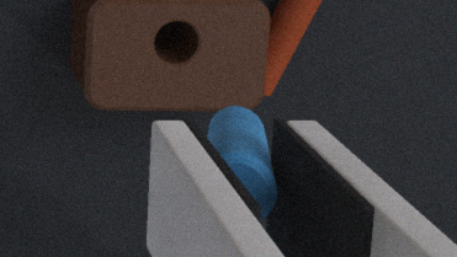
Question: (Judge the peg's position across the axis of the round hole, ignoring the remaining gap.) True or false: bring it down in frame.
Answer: False

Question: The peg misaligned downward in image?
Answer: Yes

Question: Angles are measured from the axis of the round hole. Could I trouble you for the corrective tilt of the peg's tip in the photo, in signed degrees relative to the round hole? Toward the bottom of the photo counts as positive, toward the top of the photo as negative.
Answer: -11.6°

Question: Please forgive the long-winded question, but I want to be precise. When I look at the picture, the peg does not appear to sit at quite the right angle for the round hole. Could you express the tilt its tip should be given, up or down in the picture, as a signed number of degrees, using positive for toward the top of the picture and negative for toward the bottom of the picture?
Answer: +11.6°

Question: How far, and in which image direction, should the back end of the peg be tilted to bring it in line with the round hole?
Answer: 18.1° to the right
